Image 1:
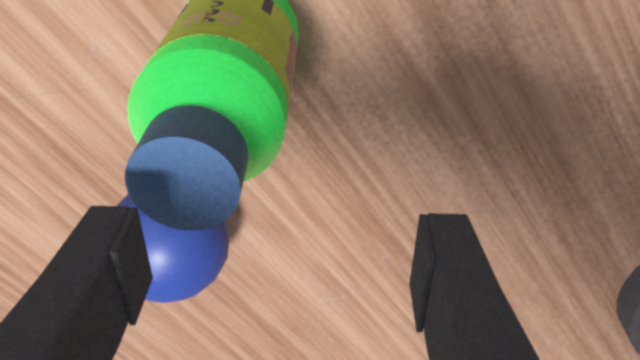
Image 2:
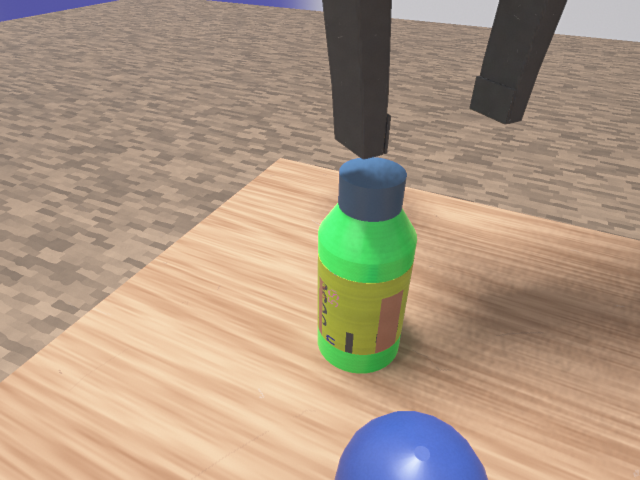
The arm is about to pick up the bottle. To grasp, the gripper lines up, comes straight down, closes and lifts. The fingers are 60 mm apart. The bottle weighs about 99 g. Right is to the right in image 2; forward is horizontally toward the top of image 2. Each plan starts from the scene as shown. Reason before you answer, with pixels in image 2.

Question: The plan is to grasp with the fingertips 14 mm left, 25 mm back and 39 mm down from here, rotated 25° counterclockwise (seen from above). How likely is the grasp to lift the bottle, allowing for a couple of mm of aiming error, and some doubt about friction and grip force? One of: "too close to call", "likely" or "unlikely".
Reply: Open fingertips: [357, 280] and [427, 211]
Their height above the table: 81 mm
Way in: clear.
The fingers overlap it by 23 mm from their tips.
They meet a corner or a slope.
That's too steep for friction to hold.
Answer: unlikely

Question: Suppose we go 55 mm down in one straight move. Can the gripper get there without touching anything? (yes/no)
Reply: Path of the gripper's tip: [432, 129] to [414, 237]
Height above the table: 120 mm to 65 mm
After 16 mm, a finger hits the bottle at [379, 189].
Answer: no
